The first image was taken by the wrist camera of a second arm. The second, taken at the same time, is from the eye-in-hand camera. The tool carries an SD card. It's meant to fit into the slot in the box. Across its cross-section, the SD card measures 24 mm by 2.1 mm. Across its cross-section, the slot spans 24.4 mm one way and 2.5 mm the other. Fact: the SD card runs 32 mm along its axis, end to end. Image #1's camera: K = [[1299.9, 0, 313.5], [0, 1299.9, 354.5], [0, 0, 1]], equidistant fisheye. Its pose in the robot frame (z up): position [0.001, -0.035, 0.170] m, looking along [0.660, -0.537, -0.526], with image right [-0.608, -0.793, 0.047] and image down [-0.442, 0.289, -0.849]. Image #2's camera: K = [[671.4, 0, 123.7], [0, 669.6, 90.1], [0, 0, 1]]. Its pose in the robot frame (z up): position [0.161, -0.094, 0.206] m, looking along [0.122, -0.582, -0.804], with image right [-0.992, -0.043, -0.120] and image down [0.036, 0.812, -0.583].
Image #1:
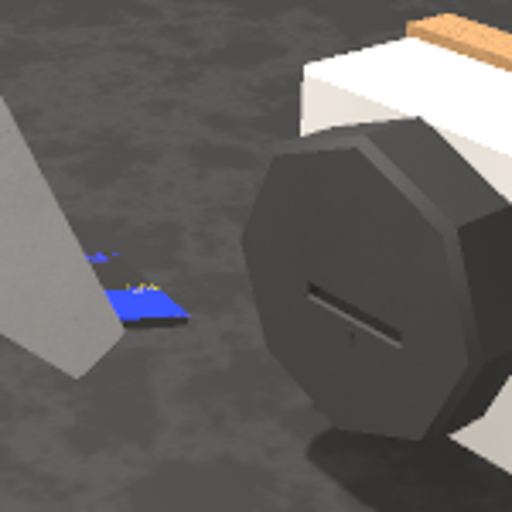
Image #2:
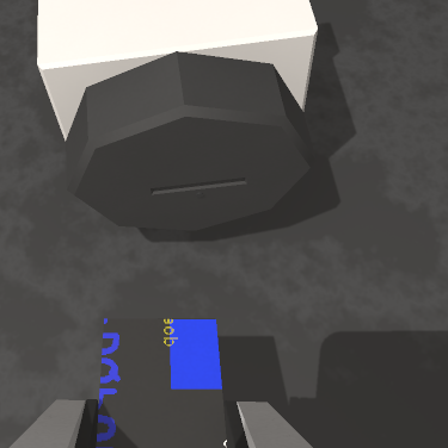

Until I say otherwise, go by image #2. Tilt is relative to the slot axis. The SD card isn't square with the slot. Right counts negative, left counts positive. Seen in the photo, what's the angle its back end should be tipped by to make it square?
-4°
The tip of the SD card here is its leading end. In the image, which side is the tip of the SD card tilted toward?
Right
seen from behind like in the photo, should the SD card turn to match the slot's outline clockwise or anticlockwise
anticlockwise
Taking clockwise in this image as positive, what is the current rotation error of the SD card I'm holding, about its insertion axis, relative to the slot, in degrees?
+5°
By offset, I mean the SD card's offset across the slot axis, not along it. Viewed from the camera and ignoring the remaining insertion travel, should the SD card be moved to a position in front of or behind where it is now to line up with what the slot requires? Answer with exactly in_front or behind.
behind
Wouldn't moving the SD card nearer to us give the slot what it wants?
No
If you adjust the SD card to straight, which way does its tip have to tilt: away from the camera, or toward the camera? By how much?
Toward the camera, 16 degrees
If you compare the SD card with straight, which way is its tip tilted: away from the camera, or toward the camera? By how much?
Away from the camera, 16 degrees
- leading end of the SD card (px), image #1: [150, 287]
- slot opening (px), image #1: [352, 313]
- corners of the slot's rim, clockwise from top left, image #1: [308, 284], [399, 333], [398, 344], [308, 295]
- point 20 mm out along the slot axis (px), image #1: [275, 348]
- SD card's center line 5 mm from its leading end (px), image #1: [127, 288]
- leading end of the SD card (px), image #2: [159, 320]
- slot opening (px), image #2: [199, 186]
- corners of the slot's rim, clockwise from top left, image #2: [152, 189], [245, 178], [245, 182], [153, 193]
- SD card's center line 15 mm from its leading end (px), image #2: [160, 388]
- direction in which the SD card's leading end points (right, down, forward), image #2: [0.03, -0.62, 0.78]
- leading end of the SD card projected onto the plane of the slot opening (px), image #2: [144, 167]
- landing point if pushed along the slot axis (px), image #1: [308, 227]
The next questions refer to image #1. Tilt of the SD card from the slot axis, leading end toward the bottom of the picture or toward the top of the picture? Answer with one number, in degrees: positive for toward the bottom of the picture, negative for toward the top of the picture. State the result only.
+15
